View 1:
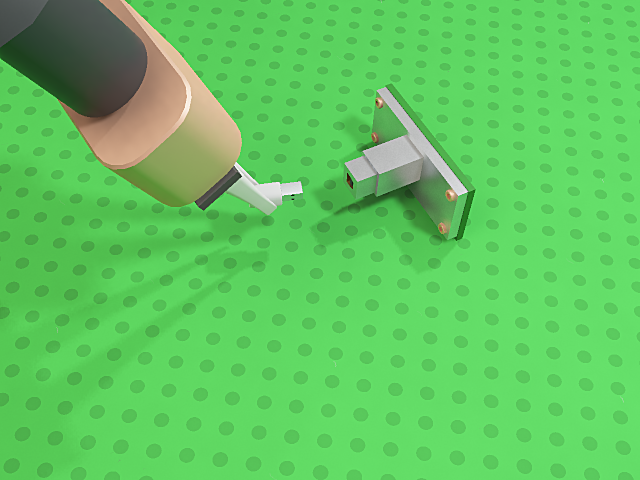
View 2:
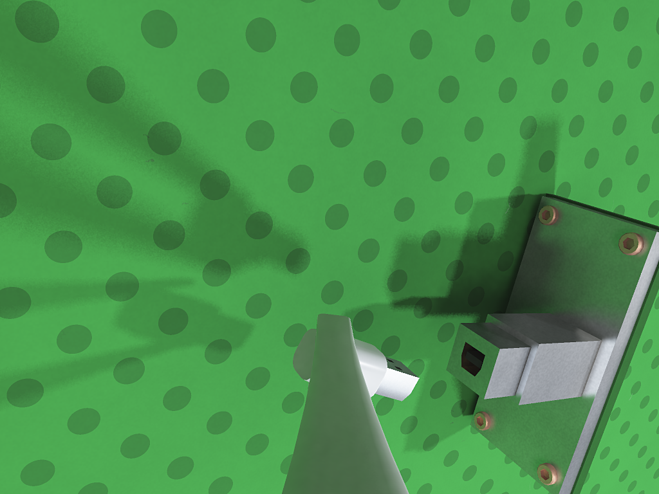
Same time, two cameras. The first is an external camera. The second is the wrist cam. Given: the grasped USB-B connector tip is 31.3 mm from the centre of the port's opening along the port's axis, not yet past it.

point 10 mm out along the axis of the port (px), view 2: [445, 361]
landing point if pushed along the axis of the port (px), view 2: [492, 374]
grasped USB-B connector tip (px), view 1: [301, 190]
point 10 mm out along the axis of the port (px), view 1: [334, 187]
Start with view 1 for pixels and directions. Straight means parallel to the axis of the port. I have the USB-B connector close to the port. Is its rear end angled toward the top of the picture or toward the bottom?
Top
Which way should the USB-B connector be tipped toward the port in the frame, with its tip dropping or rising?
rising
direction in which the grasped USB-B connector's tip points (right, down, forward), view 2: [0.76, 0.34, 0.56]
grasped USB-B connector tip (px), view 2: [403, 382]
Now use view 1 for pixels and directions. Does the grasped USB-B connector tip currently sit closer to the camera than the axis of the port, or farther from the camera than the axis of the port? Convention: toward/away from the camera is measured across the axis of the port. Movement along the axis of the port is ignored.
closer
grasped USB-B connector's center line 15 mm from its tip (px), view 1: [275, 194]
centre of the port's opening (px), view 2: [471, 360]
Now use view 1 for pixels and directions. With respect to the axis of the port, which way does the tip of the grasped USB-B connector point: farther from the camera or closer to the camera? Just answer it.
closer
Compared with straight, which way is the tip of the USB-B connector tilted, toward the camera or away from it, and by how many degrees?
Toward the camera, 11°
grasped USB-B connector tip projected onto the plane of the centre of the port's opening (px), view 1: [350, 172]
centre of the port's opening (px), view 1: [350, 181]
